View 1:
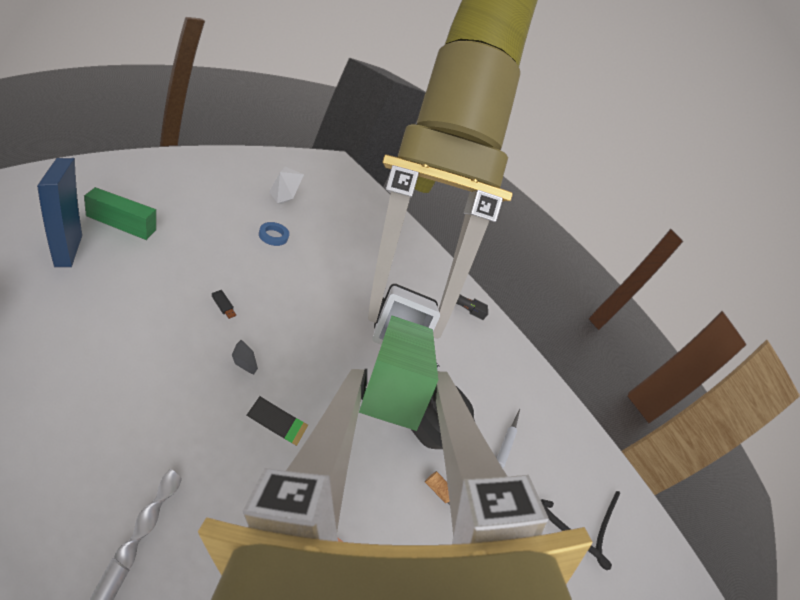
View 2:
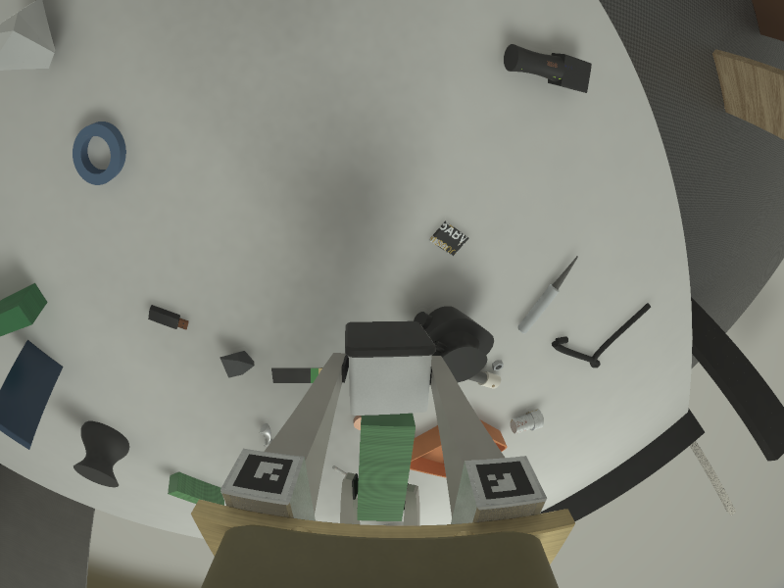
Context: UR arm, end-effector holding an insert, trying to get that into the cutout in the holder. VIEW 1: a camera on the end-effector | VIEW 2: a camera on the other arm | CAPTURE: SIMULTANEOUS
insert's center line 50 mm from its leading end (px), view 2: [381, 477]
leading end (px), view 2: [387, 412]
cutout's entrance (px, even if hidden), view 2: [385, 395]
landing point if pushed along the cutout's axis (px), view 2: [387, 390]
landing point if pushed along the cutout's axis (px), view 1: [405, 335]
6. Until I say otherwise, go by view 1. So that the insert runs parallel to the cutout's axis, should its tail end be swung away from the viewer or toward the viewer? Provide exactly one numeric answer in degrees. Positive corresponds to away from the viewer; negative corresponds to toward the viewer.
1.1
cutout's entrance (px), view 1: [405, 327]
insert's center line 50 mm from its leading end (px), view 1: [400, 372]
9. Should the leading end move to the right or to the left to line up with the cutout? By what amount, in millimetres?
right, 0.7 mm
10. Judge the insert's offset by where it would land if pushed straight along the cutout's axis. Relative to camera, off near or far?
Far
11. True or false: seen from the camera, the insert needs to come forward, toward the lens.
True
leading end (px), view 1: [405, 341]
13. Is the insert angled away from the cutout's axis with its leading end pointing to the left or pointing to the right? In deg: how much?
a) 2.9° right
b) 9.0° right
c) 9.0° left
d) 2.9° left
a
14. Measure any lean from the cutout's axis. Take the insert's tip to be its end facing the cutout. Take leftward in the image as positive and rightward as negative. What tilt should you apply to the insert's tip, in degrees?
2.9°
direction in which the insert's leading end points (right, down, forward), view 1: [0.06, -0.20, 0.98]
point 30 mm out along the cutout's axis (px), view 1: [406, 342]
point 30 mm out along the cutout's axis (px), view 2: [384, 441]
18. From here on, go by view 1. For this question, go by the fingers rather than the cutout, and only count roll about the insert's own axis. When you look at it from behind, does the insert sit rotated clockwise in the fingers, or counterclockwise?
clockwise
